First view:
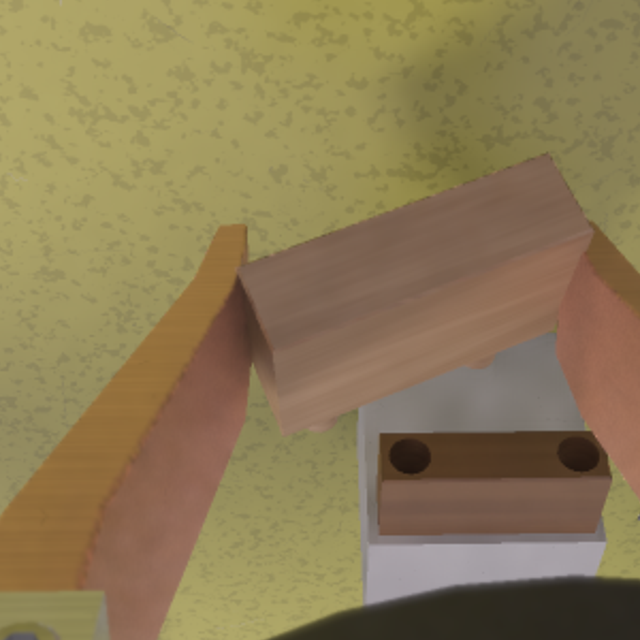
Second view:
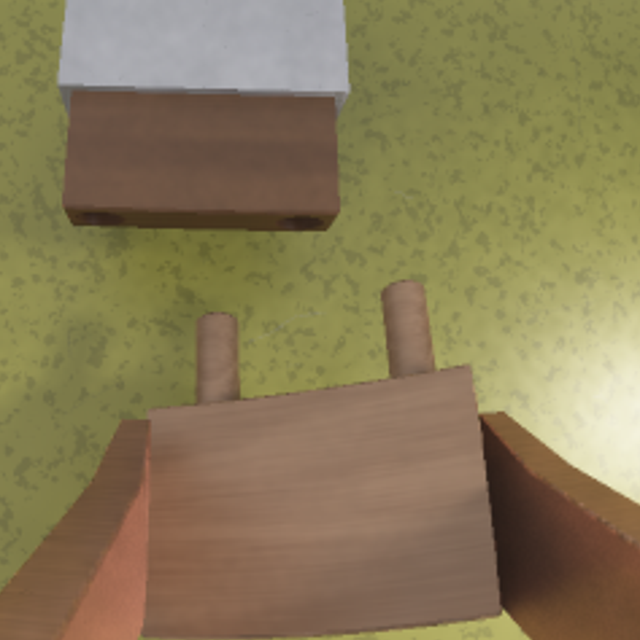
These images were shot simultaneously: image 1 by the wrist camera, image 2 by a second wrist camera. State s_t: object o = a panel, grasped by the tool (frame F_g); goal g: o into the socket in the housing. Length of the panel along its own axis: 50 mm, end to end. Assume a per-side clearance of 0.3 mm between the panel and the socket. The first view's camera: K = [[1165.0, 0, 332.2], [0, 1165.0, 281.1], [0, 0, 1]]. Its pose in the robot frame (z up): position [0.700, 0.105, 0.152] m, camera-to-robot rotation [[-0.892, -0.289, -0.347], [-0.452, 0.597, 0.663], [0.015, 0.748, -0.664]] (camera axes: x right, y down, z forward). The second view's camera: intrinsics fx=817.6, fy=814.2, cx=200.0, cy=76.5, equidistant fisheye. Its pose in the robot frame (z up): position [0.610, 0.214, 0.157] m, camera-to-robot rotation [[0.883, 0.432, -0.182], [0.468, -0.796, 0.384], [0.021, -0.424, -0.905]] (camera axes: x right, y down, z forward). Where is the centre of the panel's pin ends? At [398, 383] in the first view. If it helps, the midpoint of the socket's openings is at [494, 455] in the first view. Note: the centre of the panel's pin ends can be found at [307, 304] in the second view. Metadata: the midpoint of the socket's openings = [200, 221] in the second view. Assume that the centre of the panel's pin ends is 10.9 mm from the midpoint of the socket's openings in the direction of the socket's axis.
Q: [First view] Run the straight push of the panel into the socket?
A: Not yet. Swing the panel's back end 2.4° left and 15.5° away from the camera, pivoting on its leading end. Turn it 21.7° clockwise, as seen from its back end. Shift the panel 17.7 mm right and 4.3 mm towards the camera. Then push it straight in.

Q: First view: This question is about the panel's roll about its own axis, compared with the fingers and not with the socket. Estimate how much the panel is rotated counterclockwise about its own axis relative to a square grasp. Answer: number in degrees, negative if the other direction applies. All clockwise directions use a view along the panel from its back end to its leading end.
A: 21.7
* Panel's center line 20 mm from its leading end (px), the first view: [404, 336]
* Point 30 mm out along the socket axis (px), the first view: [514, 346]
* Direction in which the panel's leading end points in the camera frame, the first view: [0.00, 0.44, 0.90]
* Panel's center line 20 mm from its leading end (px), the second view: [315, 430]
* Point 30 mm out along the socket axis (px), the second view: [196, 428]
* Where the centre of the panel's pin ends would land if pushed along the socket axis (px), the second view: [306, 235]
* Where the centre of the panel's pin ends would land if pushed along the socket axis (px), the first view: [395, 420]
